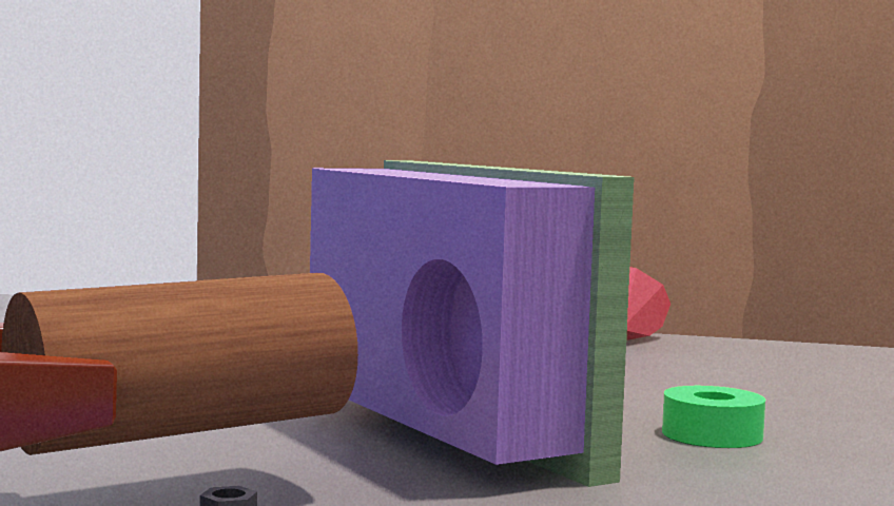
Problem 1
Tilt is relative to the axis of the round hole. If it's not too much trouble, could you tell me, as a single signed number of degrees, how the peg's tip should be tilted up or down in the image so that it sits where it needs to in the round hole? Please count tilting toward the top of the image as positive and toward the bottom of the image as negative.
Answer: -2°

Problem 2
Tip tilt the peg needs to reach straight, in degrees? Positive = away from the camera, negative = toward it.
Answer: -3°

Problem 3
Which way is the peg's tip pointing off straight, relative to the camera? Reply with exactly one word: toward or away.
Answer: away

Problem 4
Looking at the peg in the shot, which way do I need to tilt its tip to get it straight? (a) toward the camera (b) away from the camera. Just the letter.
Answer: a
